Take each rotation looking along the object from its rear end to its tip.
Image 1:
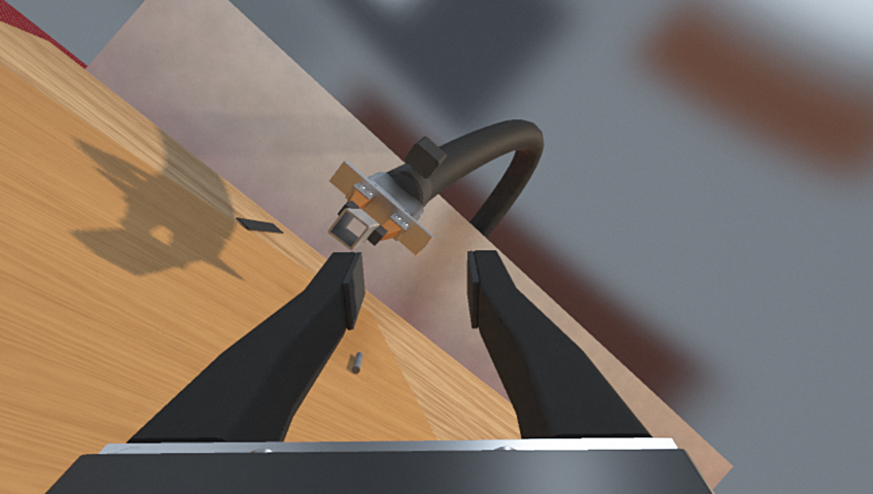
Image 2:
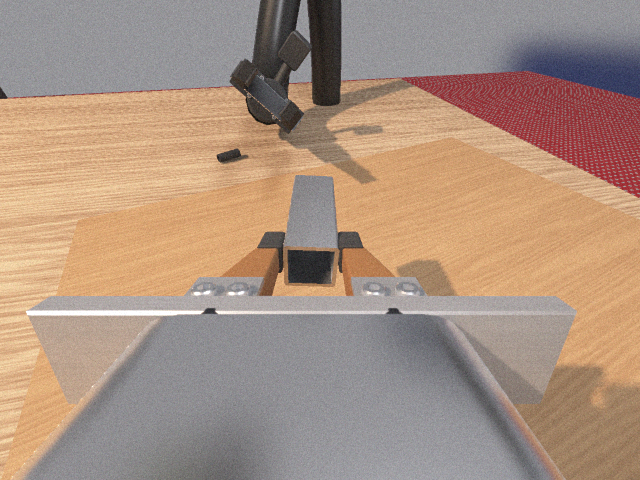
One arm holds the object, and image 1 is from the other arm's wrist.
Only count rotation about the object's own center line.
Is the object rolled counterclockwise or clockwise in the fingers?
clockwise

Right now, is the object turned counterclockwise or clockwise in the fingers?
clockwise
